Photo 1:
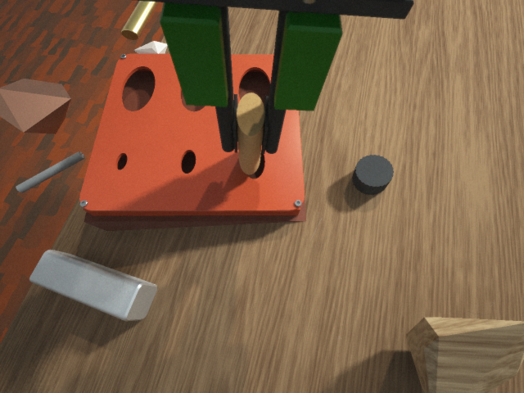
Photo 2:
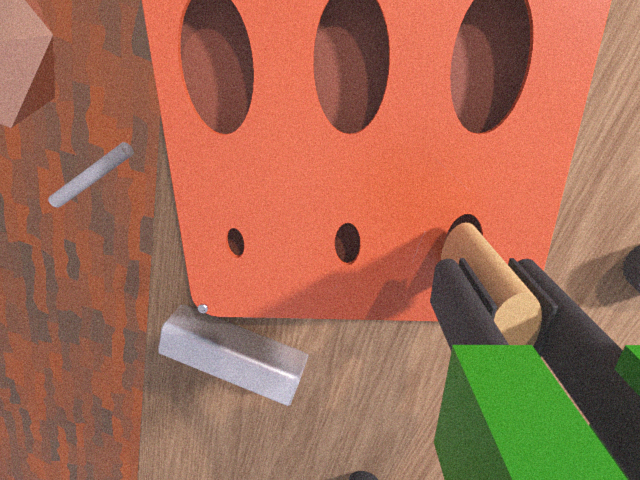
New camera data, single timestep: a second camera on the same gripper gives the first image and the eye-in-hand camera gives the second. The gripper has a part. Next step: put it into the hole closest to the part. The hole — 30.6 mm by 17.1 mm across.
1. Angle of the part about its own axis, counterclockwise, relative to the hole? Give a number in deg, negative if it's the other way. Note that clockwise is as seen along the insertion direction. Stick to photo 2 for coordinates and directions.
-1
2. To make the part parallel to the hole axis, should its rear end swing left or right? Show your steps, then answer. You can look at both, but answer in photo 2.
Leading end at (460, 254)
50 mm back along its center line: (511, 330)
If it were straight, that would be at (504, 323)
The difference has a component of 8.2 px right
At about 3.25 px/mm, that's 8.2 / 3.25 = 2.5 mm
Its rear end leans asin(2.5 / 50) = 3° that way, so its leading end points left
=> Left
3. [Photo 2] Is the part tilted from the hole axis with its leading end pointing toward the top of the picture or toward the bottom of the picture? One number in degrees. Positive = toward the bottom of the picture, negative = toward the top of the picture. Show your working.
Leading end at (460, 254)
50 mm back along its center line: (511, 330)
If it were straight, that would be at (504, 323)
The difference has a component of 6.4 px toward the bottom of the picture
At about 2.7 px/mm, that's 6.4 / 2.7 = 2.4 mm
Its rear end leans asin(2.4 / 50) = 3° that way, so its leading end points toward the top of the picture
=> -3
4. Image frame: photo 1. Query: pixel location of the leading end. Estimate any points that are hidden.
(249, 156)
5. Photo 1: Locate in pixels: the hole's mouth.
(254, 161)
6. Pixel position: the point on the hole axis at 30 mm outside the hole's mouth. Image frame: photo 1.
(253, 138)
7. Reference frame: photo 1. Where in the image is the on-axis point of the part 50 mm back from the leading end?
(250, 114)
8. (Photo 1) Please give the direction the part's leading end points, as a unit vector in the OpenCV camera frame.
[-0.07, 0.33, 0.94]
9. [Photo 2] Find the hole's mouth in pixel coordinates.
(463, 245)
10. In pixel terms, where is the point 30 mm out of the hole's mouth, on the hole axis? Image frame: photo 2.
(485, 279)
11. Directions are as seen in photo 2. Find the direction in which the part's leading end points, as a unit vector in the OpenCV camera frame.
[0.00, -0.44, 0.90]
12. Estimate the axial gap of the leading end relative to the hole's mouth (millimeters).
7.6 mm
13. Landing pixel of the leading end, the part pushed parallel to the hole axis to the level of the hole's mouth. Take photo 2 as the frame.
(455, 246)
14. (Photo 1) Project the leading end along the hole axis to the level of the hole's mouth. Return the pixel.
(250, 162)
